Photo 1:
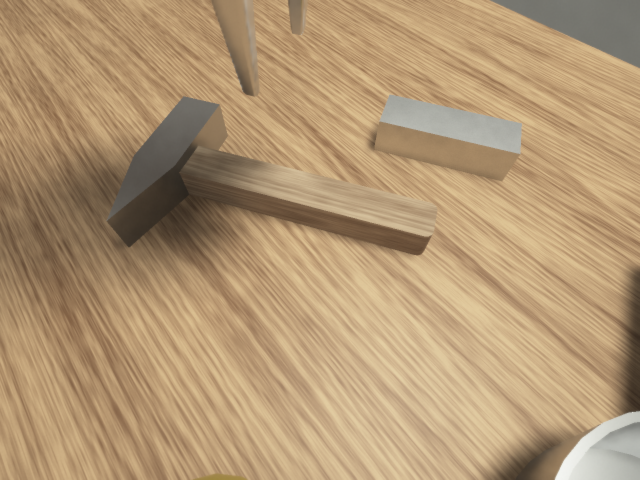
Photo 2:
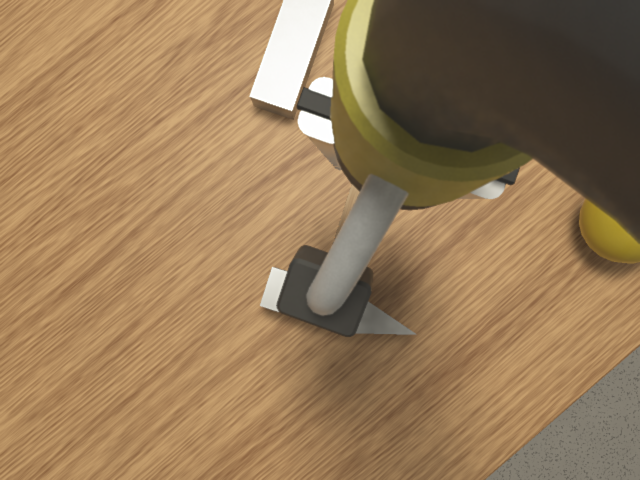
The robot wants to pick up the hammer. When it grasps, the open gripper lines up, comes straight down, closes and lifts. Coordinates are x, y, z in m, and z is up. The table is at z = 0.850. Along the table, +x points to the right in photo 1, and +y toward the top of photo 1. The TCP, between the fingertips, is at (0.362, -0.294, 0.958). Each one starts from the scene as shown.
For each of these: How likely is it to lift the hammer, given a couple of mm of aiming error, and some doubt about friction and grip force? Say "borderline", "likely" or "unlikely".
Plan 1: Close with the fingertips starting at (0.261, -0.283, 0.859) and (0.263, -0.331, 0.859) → unlikely
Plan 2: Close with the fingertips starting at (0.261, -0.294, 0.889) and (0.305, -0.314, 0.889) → unlikely
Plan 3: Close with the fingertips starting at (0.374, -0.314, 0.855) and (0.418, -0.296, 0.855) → unlikely
